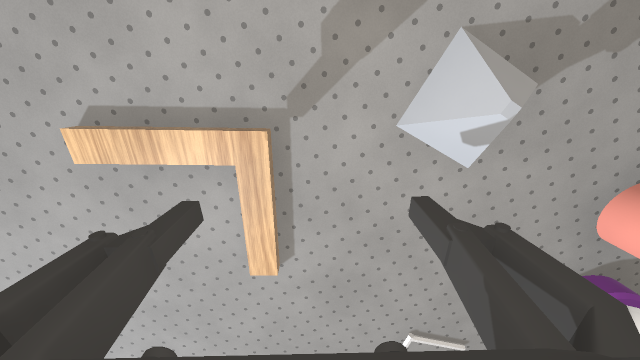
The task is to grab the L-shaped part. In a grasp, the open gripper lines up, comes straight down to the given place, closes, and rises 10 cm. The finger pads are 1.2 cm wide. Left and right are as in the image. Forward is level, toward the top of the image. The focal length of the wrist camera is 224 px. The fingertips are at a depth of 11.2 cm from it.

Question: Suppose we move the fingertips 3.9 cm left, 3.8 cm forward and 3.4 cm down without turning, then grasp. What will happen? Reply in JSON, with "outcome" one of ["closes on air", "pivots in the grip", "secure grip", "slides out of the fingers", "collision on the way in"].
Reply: {"outcome": "collision on the way in"}

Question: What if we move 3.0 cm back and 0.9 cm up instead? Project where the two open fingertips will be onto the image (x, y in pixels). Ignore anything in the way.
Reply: (205, 271) and (407, 267)

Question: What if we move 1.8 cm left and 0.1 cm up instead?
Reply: (164, 211) and (373, 207)

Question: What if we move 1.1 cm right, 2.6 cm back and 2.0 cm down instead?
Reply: (242, 231) and (408, 227)

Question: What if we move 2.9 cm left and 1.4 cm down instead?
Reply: (162, 198) and (348, 194)
